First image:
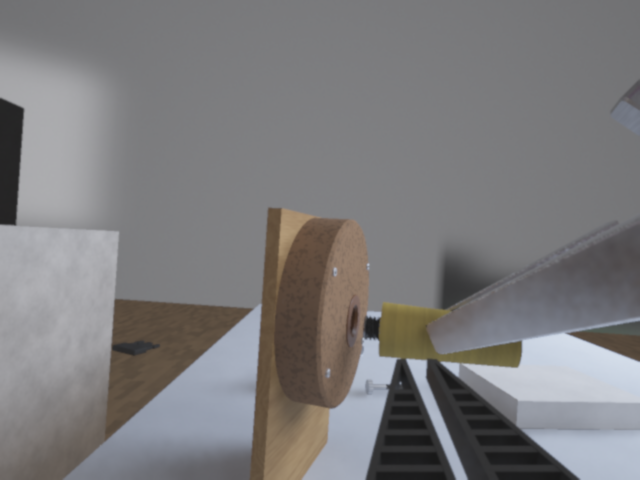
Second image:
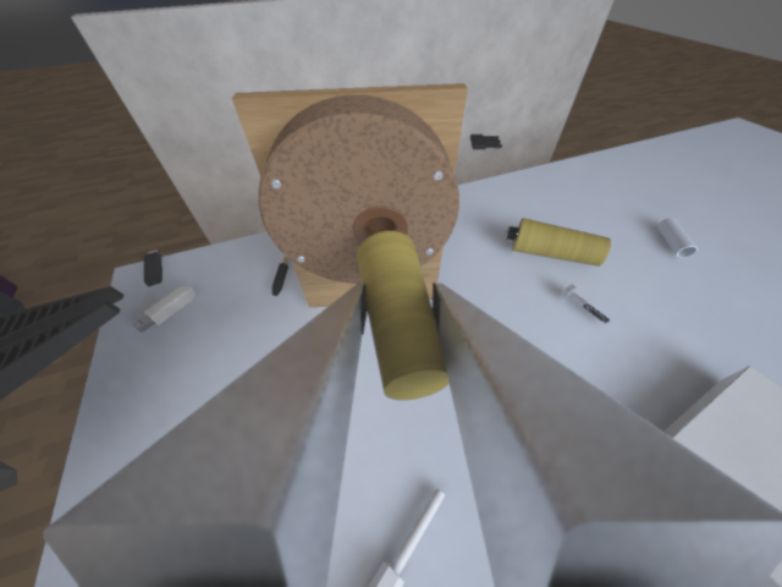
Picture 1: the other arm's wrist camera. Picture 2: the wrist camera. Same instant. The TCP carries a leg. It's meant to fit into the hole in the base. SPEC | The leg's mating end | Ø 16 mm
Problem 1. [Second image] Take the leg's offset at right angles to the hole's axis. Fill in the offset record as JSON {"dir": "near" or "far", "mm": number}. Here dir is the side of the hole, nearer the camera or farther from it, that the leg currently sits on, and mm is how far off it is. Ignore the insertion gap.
{"dir": "far", "mm": 3}
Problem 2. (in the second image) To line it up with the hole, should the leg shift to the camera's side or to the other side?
the camera's side
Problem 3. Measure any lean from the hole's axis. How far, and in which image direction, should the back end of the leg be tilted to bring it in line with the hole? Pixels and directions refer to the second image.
6° to the left
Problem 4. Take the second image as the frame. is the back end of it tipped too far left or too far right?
right
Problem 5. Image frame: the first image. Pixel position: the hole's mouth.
[354, 320]
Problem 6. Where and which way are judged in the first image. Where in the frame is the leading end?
[364, 327]
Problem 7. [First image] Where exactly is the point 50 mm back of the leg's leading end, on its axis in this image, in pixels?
[447, 336]
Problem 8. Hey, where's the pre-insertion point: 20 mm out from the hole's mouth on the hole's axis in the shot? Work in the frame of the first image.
[386, 324]
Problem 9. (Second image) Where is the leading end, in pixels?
[383, 242]
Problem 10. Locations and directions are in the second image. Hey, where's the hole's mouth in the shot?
[380, 231]
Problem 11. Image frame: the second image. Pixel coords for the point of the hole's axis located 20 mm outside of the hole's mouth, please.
[382, 254]
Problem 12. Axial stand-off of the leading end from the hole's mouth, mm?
6 mm
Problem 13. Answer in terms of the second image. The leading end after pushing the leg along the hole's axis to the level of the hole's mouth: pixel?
[382, 235]
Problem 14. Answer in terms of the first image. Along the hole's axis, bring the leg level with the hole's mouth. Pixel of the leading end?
[354, 325]
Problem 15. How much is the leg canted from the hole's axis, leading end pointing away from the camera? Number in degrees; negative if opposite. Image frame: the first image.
-5
